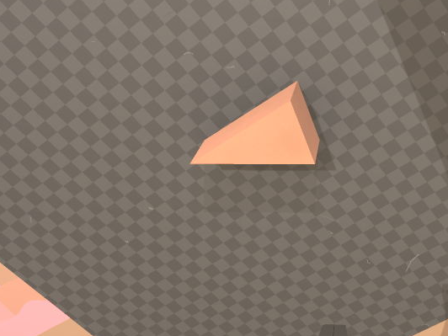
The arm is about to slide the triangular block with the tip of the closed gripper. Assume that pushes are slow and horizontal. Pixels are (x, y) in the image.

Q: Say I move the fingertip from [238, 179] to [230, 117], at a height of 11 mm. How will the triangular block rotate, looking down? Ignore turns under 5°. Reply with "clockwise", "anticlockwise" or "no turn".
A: clockwise
